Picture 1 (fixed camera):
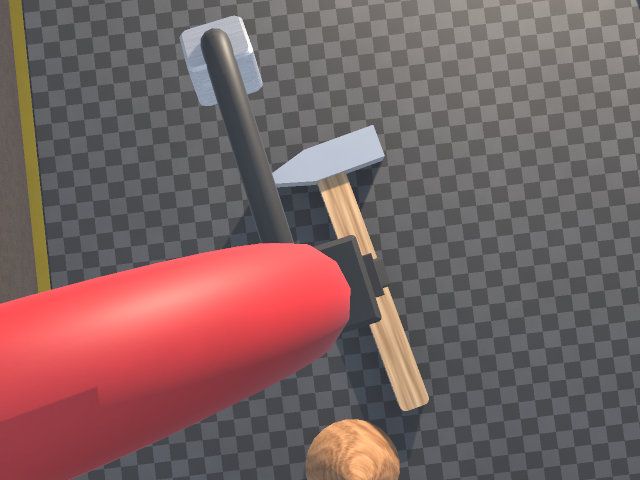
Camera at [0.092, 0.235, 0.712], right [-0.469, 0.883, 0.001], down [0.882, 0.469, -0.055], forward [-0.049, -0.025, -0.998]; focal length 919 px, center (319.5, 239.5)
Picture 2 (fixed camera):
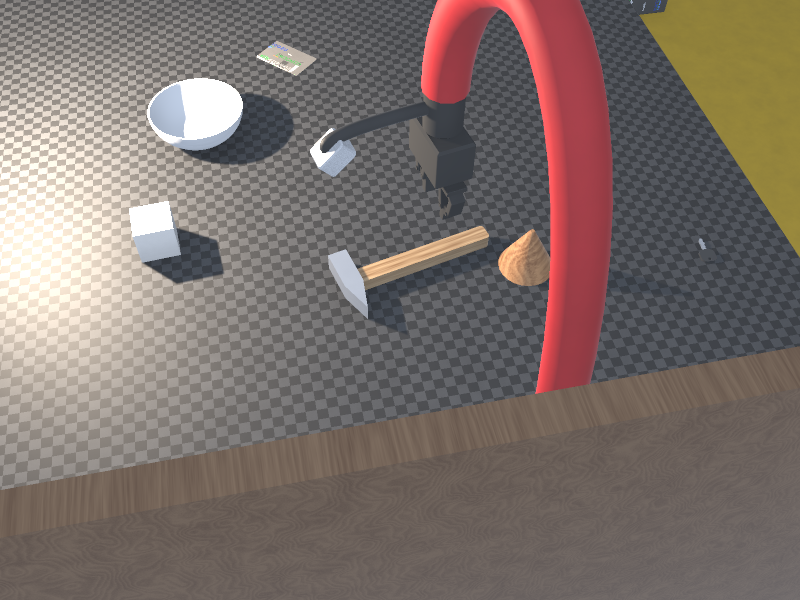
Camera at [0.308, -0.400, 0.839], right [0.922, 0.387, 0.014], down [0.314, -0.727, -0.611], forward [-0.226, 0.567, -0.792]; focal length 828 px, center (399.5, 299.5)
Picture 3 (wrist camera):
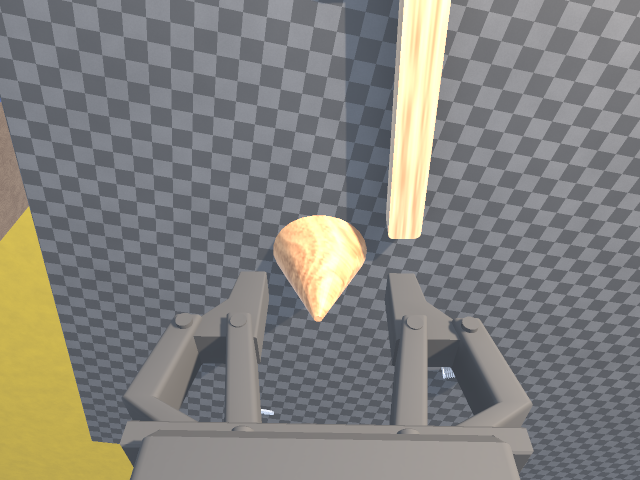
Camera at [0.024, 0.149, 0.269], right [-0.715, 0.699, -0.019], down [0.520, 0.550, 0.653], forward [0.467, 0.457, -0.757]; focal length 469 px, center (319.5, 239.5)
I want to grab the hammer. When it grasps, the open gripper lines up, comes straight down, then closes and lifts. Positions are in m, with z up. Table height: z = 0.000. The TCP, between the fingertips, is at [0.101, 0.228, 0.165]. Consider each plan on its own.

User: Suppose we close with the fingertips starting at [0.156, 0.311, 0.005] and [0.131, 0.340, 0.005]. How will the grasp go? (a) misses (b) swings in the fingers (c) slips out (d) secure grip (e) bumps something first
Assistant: e

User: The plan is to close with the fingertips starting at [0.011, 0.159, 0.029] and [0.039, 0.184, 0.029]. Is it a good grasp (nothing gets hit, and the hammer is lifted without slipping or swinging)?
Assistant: No

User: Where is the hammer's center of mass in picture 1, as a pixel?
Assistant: [334, 174]
